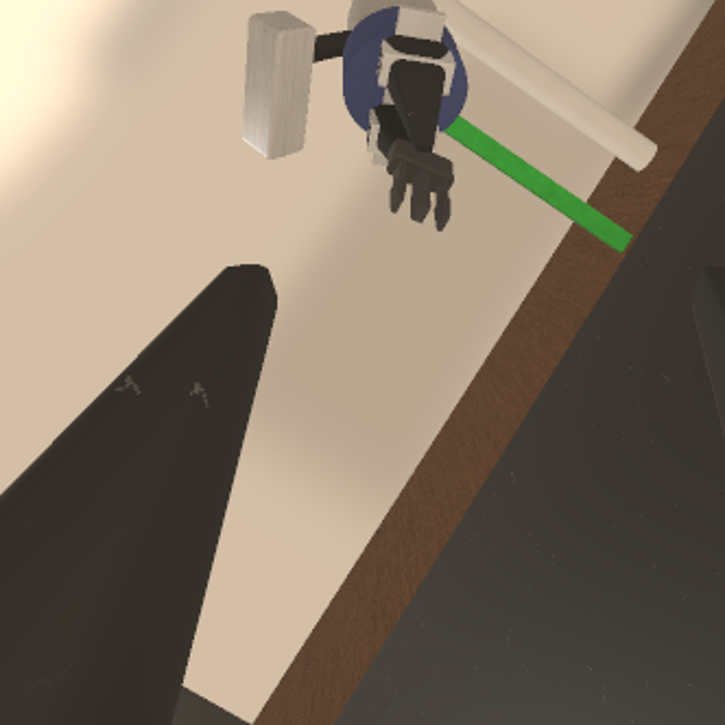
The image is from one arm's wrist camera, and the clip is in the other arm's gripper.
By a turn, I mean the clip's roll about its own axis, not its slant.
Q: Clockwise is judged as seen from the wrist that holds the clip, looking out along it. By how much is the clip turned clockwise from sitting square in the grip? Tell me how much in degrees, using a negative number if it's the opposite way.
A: -15
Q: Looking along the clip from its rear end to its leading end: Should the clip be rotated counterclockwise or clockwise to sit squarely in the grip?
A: Clockwise
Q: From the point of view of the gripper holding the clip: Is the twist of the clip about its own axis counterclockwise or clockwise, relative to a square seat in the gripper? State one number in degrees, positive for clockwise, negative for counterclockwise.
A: -15
